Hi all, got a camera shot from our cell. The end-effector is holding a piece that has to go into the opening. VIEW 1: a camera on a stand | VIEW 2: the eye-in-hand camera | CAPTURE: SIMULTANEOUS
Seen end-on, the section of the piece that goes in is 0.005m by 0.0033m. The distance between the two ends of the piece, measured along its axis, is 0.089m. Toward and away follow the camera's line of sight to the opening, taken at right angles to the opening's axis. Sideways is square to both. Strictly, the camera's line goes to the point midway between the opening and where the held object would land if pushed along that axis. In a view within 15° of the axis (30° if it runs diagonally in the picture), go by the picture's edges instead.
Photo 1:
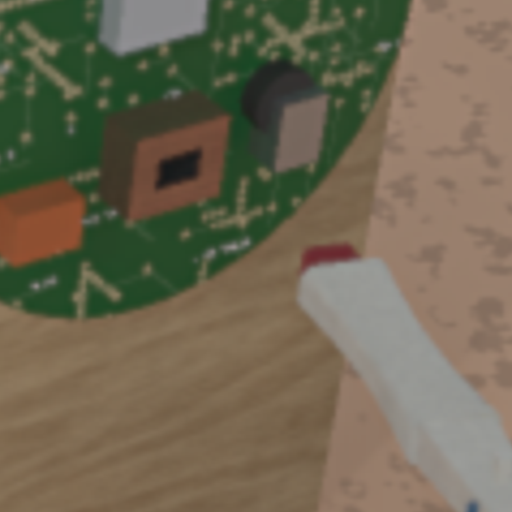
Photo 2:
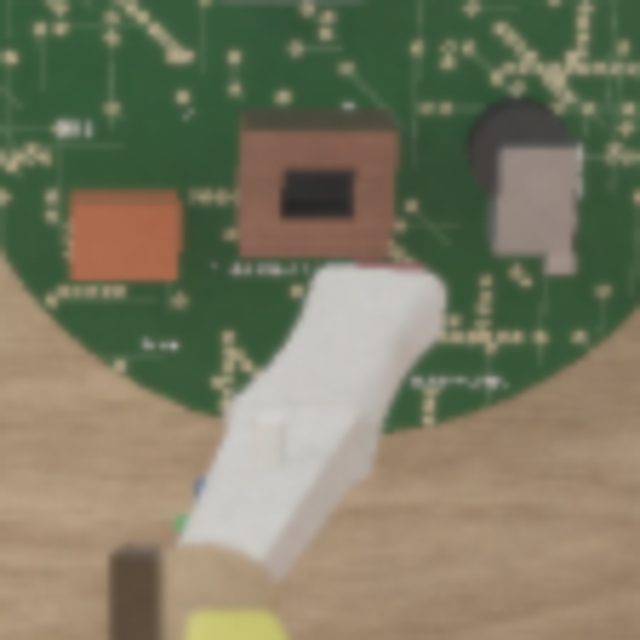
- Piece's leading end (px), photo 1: (323, 257)
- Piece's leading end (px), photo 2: (389, 283)
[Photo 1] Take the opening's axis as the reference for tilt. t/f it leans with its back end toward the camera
true
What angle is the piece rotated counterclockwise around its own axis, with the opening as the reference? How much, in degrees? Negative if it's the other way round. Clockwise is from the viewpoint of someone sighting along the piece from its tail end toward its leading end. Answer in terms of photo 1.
0
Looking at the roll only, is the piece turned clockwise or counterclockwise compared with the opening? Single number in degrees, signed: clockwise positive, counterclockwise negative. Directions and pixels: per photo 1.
0
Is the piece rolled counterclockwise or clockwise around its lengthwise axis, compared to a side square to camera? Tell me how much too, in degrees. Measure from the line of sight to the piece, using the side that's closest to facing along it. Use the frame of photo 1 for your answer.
Can't tell exactly from this view: somewhere between 45° clockwise and 13° clockwise. I'd look again from closer, or from another side.
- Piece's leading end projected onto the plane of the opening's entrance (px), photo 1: (206, 161)
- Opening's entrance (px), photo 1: (178, 169)
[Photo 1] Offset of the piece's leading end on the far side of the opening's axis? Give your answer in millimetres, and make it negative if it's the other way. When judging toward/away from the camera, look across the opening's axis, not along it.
2.7
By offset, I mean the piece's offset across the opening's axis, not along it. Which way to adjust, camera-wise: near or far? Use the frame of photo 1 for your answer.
Near.
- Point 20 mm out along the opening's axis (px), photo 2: (337, 280)
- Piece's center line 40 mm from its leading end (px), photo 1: (488, 486)
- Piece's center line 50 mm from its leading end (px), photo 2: (236, 546)
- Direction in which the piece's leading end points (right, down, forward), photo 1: [-0.23, -0.62, 0.75]
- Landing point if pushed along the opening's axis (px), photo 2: (365, 195)
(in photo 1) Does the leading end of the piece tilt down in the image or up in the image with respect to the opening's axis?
Up
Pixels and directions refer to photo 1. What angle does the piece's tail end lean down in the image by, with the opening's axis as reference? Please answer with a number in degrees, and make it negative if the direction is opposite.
9
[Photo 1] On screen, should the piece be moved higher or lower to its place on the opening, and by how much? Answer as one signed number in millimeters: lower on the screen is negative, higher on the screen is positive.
-2.4 mm
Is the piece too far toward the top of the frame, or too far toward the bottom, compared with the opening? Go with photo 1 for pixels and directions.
Too far toward the top
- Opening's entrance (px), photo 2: (318, 194)
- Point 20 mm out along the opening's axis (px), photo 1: (291, 263)
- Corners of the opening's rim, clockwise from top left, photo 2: (281, 169), (356, 169), (354, 219), (280, 219)
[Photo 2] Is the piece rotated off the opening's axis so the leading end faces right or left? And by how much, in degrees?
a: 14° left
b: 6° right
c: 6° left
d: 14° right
d
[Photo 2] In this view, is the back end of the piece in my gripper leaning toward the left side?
Yes
